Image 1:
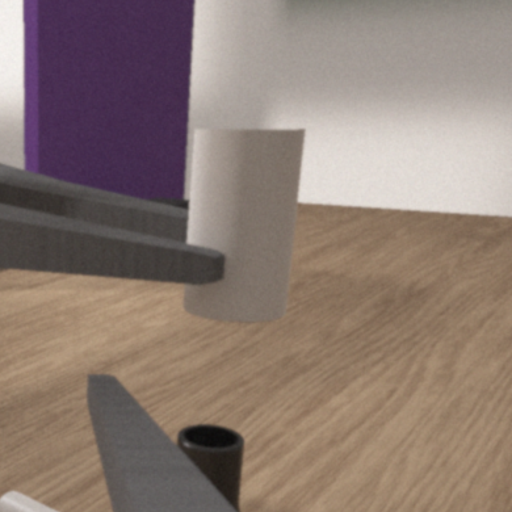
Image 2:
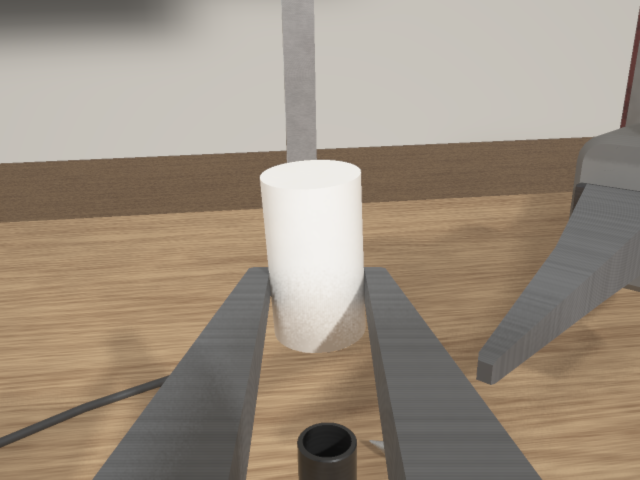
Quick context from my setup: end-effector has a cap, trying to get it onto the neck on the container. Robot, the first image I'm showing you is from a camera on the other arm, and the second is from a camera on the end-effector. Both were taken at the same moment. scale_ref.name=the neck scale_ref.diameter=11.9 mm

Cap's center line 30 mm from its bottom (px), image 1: [249, 130]

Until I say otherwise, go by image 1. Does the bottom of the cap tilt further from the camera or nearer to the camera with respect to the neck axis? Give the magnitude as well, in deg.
Nearer, 2°

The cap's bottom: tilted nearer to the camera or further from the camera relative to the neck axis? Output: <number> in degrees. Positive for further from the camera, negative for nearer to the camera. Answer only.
-2
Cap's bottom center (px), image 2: [320, 329]

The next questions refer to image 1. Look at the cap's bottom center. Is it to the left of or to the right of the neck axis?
Right
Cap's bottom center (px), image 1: [233, 311]
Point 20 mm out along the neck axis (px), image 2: [325, 353]
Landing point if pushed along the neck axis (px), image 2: [321, 434]
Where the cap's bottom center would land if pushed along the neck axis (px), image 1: [223, 438]
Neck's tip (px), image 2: [327, 440]
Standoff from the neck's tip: 24.0 mm
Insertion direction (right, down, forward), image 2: [0.02, 0.93, 0.38]
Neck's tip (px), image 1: [210, 436]
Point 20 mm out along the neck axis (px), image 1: [218, 332]
